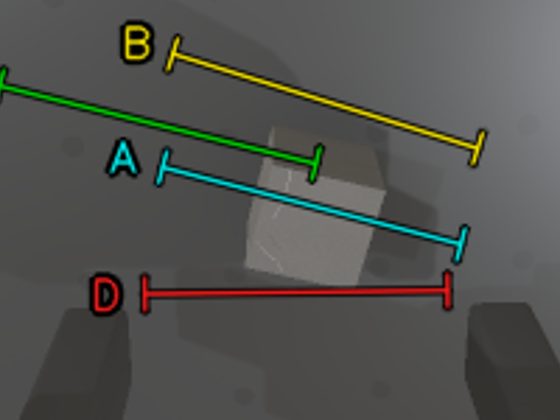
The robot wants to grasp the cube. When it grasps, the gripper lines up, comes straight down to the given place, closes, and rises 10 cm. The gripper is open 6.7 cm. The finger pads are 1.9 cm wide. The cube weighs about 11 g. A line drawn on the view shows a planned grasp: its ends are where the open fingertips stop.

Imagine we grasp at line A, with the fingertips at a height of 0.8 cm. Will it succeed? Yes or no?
Yes
